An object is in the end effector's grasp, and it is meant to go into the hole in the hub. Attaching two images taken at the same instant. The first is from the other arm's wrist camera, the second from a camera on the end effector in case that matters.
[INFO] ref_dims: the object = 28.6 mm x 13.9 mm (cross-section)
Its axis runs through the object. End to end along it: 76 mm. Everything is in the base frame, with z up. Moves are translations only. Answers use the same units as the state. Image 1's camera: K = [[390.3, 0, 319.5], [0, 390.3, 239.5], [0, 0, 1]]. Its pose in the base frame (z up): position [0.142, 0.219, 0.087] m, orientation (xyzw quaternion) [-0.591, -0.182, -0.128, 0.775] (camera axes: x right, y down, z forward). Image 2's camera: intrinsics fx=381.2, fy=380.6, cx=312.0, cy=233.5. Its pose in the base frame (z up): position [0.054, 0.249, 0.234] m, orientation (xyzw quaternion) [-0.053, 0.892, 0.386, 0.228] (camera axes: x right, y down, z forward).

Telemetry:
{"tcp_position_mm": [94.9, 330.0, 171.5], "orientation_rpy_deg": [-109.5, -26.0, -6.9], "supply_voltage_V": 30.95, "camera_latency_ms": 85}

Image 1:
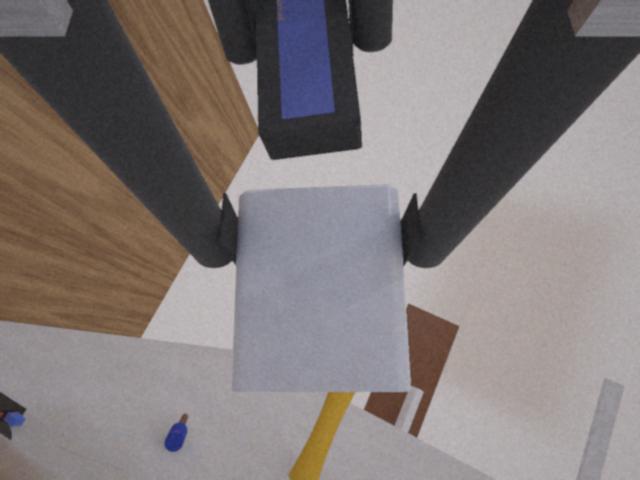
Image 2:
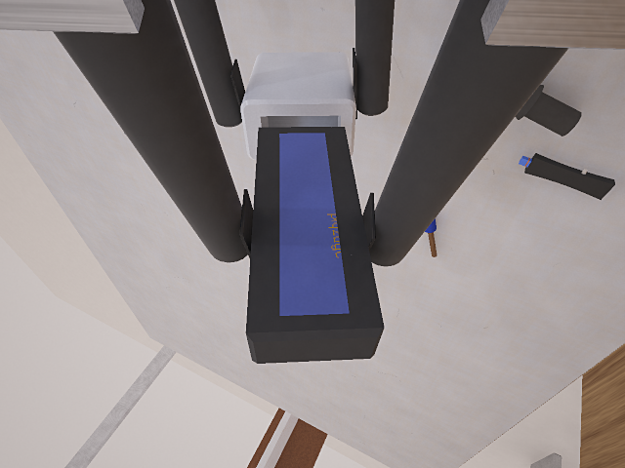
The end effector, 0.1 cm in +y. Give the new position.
[94.9, 331.0, 171.5]
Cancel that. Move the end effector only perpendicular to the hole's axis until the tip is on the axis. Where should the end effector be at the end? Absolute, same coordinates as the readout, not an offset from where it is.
[95.8, 335.8, 172.2]
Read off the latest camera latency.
85 ms
